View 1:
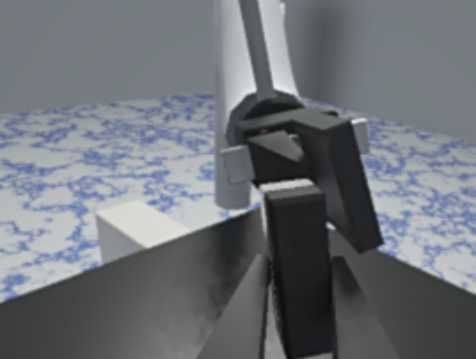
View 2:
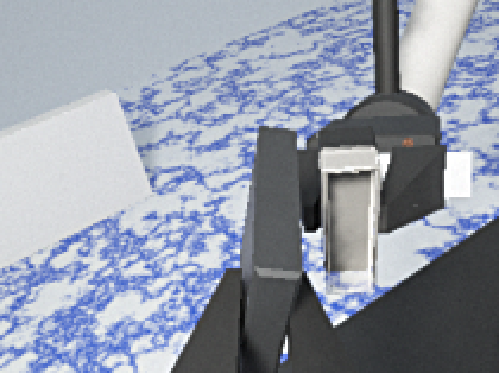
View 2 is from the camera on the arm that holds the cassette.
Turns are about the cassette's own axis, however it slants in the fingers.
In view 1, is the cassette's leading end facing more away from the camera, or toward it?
Toward
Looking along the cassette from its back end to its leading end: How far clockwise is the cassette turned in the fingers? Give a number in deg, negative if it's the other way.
+7
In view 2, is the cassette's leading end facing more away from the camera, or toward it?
Away
